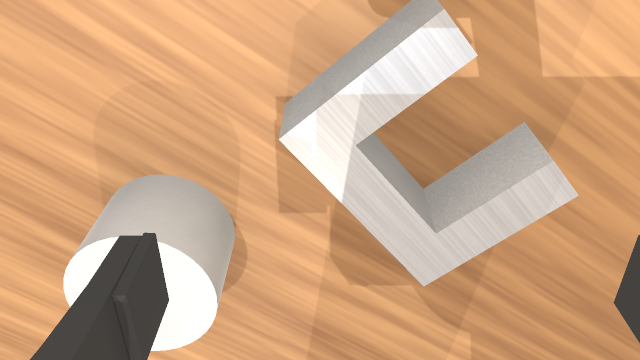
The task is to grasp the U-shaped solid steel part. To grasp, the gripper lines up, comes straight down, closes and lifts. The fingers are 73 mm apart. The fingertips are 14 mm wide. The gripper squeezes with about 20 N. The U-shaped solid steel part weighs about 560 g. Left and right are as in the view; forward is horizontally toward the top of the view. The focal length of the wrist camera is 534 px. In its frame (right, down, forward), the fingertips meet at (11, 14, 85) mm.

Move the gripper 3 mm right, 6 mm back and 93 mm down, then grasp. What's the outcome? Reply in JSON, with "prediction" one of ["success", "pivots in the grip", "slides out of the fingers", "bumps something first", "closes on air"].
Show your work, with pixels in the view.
Open fingertips: (254, 88) and (487, 87)
Their height above the table: 10 mm
Way in: clear.
The fingers overlap it by 17 mm from their tips.
Width at the pads: 41 mm
Once gripped, the pads press on it head-on.
Weight: about 560 g
Center of mass: (411, 157), 30 mm horizontally from the middle of where it's gripped
The pads can hold that.
Answer: {"prediction": "success"}

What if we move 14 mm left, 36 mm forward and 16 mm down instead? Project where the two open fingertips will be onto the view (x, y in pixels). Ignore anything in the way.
(66, 13) and (548, 12)

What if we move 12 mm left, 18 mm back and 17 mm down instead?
(138, 278) and (496, 280)

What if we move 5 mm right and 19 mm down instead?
(216, 203) and (604, 204)

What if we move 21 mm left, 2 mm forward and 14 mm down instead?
(64, 204) and (469, 205)

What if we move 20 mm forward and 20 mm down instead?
(176, 101) and (604, 100)
